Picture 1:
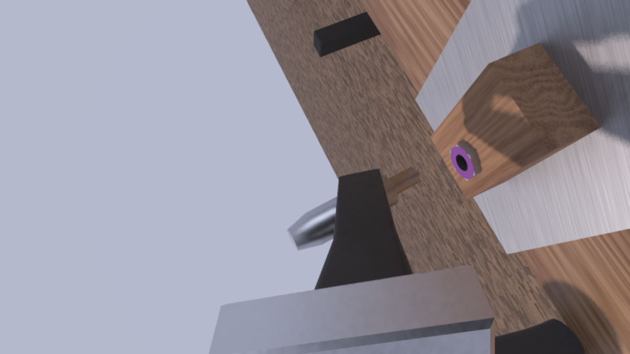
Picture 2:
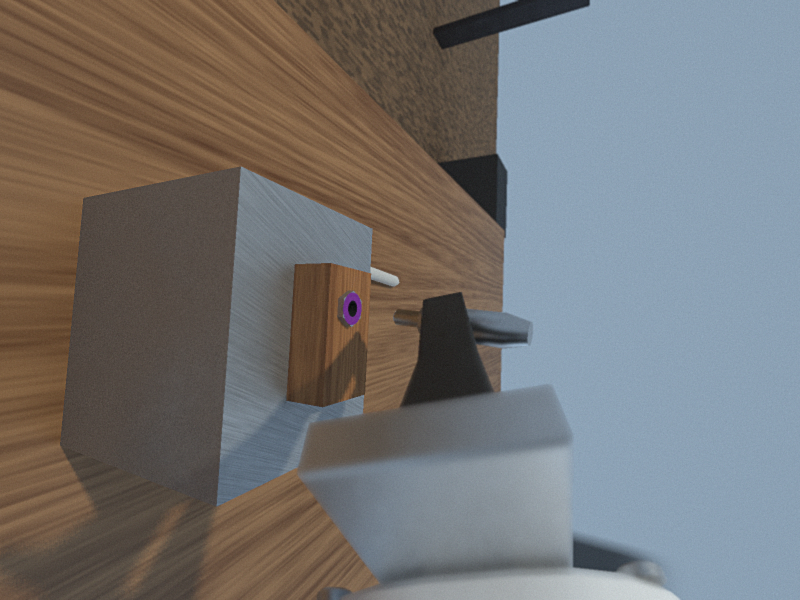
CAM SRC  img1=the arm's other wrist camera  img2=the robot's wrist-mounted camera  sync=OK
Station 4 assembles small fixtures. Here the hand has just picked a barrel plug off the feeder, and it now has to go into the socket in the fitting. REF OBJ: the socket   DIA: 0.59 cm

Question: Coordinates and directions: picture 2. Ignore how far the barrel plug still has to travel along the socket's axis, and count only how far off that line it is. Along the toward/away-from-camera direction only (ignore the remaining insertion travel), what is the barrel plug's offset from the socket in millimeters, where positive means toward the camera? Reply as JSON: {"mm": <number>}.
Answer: {"mm": -2.4}
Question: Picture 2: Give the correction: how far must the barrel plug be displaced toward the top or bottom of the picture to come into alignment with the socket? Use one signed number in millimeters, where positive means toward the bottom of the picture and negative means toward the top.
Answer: -2.2 mm
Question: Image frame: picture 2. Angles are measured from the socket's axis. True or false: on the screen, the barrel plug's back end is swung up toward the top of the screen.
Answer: False
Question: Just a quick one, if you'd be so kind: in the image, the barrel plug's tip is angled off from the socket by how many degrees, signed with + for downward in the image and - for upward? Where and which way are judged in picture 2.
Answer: -4°
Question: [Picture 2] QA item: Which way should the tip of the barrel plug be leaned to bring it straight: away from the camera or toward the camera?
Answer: The tip should be leaned 4° toward the camera.
